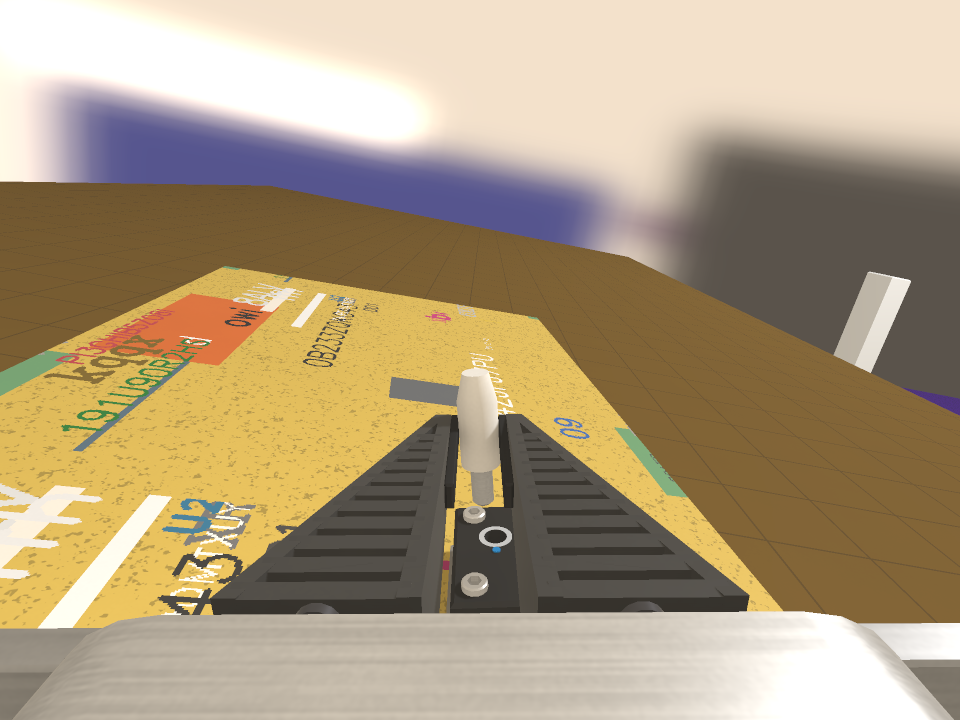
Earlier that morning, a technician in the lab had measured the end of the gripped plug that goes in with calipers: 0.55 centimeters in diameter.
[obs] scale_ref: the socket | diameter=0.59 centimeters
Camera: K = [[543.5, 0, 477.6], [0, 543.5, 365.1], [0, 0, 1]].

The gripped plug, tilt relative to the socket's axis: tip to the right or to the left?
Right
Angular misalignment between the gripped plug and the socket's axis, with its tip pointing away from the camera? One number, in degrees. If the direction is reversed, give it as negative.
-0.9
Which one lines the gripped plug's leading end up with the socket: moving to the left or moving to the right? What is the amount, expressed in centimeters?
0.28 cm right
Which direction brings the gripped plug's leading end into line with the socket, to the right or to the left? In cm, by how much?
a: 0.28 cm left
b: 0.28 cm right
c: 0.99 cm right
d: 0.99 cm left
b
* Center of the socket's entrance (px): (495, 536)
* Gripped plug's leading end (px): (483, 501)
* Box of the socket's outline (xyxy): [484, 529, 506, 543]
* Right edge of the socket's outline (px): (506, 536)
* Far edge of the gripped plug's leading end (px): (483, 497)
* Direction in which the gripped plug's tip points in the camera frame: [0.06, 0.95, 0.30]
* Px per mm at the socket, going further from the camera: 2.4
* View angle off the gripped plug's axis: 58.6°
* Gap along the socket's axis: 1.04 cm
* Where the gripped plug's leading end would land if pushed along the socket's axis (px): (484, 536)
